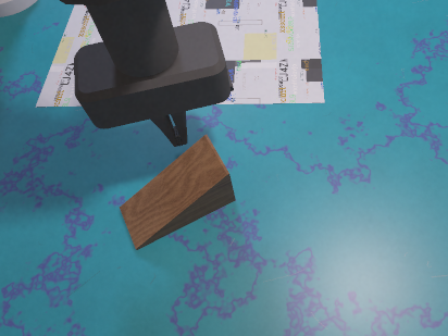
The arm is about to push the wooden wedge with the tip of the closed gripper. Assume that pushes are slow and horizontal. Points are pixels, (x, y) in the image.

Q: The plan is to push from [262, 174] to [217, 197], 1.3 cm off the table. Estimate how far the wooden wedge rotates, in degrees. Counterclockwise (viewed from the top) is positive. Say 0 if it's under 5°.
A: -19
